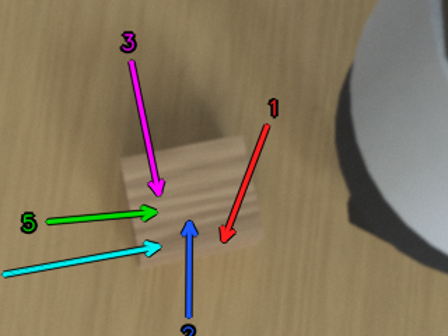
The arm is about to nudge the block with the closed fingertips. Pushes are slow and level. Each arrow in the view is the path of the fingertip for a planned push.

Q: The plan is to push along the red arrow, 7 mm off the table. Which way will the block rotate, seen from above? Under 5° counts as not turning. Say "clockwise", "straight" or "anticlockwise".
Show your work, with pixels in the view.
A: The push goes from [266, 126] to [223, 240].
In the view, it goes mostly down.
The center of mass is at [189, 203]. Projected to the push's height, it's at [188, 207].
The push's line passes right of the center of mass.
Pushing down, right of the center of mass, turns it clockwise.
Answer: clockwise
